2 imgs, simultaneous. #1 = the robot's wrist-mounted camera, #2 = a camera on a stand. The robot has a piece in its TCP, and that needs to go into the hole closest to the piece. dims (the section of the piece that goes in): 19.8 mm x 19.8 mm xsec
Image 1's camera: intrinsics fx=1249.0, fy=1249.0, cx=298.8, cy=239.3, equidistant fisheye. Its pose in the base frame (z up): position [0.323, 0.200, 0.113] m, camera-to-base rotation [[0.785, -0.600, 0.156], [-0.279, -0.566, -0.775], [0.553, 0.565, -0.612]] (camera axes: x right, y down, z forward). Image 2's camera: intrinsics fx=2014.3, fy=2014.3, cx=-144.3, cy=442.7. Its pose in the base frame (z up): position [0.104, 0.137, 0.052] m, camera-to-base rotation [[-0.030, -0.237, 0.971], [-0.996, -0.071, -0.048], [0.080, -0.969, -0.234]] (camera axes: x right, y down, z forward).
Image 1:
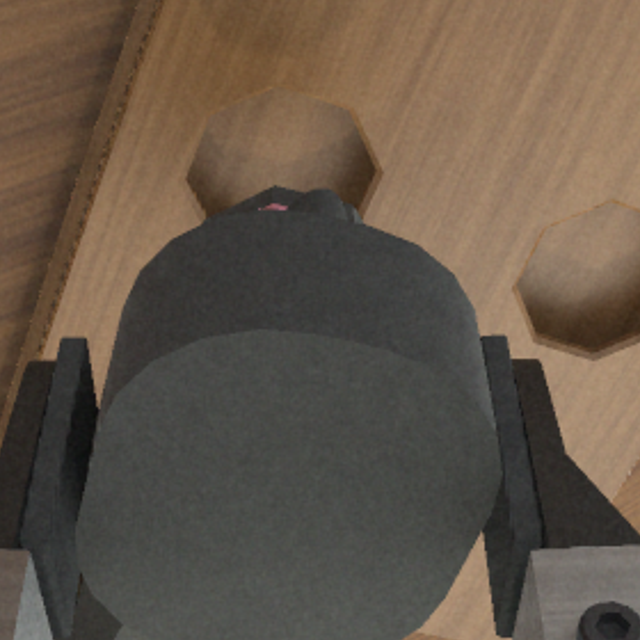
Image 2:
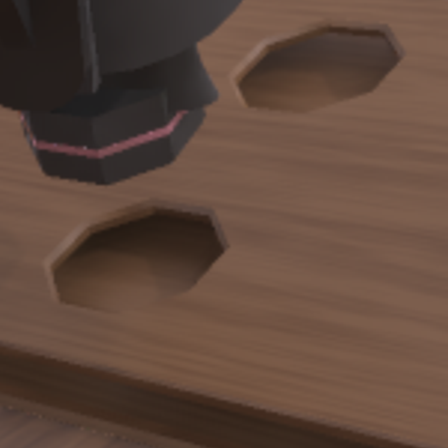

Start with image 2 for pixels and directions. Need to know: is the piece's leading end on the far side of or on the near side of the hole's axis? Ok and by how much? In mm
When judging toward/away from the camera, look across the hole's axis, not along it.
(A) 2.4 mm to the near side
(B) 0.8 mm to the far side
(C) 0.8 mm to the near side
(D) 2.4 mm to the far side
C

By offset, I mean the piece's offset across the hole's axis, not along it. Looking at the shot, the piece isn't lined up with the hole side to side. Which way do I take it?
Left

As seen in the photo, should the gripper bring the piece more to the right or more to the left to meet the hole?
It should bring it more to the left.

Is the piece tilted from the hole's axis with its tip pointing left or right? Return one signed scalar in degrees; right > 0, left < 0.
-2

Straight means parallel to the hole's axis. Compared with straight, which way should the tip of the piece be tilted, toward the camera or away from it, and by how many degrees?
Toward the camera, 5°

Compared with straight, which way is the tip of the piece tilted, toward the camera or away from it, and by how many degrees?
Away from the camera, 5°
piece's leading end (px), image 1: (287, 269)
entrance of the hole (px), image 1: (281, 177)
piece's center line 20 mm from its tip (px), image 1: (284, 392)
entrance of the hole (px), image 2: (134, 254)
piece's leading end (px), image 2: (115, 132)
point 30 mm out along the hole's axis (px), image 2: (74, 42)
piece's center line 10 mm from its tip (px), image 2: (99, 61)
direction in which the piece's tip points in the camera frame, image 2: [0.26, 0.71, 0.66]
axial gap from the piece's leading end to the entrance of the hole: 17.7 mm
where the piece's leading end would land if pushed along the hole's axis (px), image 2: (149, 254)
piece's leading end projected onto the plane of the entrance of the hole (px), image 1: (280, 192)
